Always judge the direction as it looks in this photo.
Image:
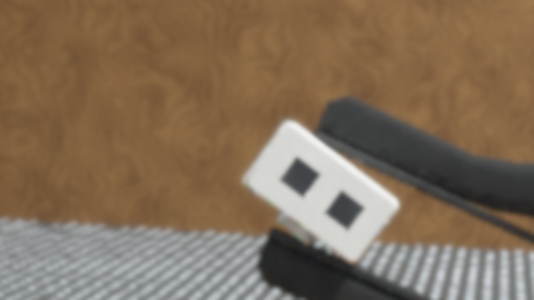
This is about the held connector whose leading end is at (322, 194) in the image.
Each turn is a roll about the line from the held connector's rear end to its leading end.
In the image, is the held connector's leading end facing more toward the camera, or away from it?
toward

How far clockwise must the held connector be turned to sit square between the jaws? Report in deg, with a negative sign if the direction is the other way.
-12

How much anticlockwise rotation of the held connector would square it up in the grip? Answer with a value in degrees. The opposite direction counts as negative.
12
